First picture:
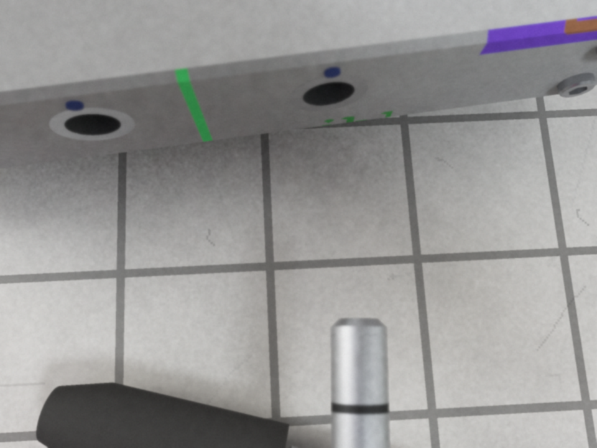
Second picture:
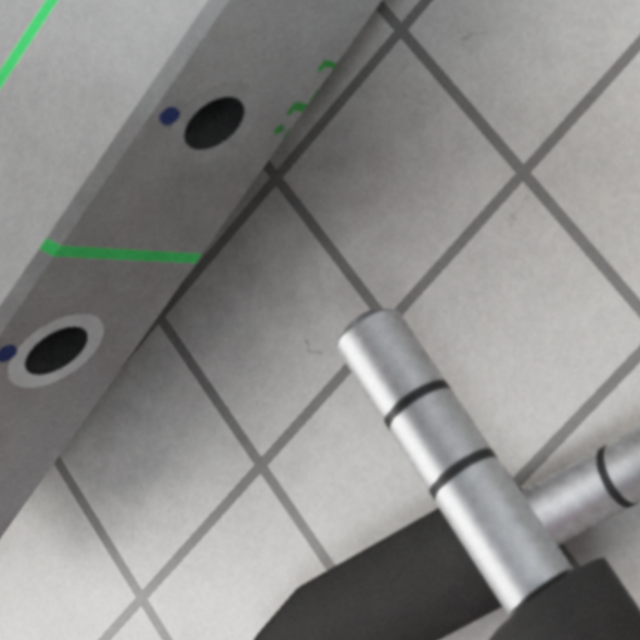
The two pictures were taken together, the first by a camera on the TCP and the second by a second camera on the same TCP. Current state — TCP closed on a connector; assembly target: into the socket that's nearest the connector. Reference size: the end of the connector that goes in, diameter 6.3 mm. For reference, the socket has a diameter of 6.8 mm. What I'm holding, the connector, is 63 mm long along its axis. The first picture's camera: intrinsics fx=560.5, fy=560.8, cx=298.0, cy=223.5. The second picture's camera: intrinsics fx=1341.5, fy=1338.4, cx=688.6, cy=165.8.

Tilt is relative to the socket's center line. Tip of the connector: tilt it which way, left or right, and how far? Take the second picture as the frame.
8° to the left
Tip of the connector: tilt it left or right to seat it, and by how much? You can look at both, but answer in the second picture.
Left by 8°
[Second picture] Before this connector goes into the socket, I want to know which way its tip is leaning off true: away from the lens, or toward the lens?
Toward the lens
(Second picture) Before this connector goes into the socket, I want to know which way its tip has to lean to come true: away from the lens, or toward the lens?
Away from the lens
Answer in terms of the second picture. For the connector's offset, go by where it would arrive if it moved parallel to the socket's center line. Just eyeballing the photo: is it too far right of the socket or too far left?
It's too far left.
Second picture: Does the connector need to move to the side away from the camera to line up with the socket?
Yes
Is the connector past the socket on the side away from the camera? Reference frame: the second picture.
No
